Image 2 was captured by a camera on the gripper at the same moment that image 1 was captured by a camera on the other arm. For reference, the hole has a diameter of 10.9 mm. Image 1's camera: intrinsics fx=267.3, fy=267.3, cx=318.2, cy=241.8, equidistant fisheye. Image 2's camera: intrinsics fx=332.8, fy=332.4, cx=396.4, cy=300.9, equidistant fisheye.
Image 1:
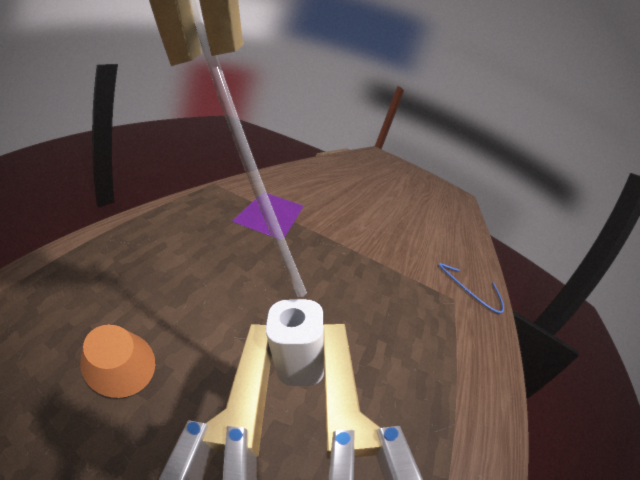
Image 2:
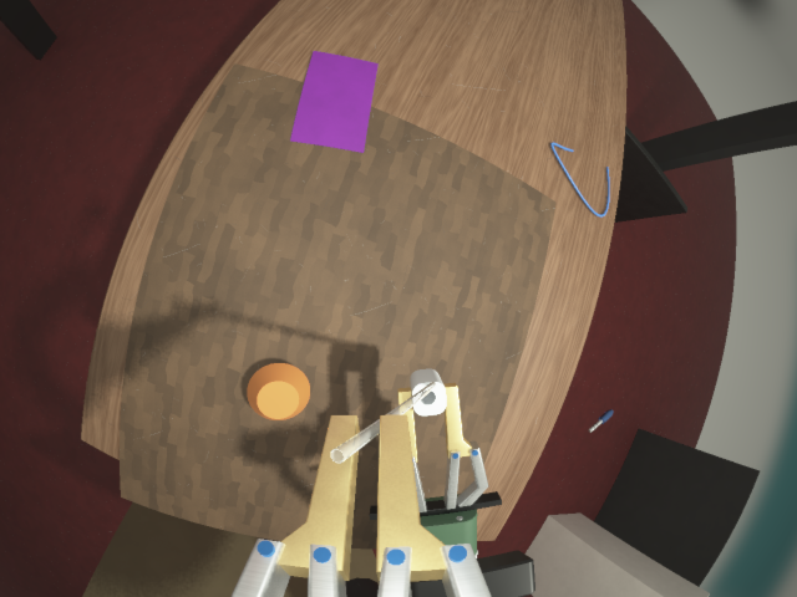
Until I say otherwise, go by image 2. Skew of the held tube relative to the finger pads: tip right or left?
right
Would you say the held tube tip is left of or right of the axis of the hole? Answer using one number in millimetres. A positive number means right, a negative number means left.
+6.0
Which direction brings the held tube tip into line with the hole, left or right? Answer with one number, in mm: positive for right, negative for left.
-6.0
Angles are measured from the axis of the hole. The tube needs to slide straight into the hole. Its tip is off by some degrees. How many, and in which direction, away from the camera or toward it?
13 degrees, away from the camera.
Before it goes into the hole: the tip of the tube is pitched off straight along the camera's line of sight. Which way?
Away from the lens
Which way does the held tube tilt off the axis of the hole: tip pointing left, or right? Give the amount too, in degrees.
14° right
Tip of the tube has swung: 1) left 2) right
2
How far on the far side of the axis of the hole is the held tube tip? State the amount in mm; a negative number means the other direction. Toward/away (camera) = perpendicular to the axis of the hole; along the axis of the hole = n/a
-9.1
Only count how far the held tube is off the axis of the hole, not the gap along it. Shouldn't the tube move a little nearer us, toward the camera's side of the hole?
No
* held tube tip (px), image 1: (301, 294)
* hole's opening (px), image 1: (292, 317)
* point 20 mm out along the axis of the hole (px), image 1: (287, 280)
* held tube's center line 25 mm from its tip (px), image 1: (280, 243)
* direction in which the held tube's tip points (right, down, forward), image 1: [0.32, 0.88, 0.36]
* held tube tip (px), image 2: (433, 384)
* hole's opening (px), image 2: (427, 397)
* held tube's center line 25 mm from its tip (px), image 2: (424, 391)
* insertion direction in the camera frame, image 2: [0.00, -0.05, 1.00]
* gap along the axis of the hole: 3.8 mm
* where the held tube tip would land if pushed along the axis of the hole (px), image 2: (432, 383)
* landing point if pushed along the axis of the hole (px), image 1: (302, 300)
